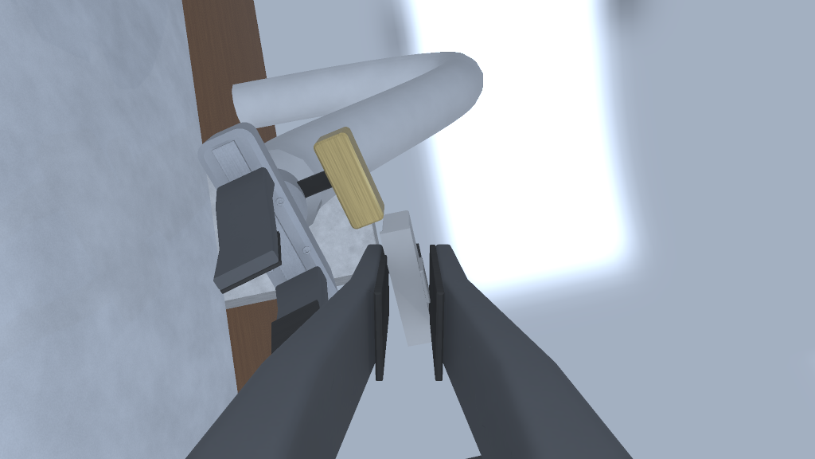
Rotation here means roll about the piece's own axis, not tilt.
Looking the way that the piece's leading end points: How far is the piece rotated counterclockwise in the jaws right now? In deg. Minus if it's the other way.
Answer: 12
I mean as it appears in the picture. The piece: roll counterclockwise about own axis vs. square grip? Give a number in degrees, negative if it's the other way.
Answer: 12
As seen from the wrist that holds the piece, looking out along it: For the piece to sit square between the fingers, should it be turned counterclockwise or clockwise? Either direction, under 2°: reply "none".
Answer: Clockwise
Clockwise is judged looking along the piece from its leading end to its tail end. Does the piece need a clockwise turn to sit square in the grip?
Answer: No
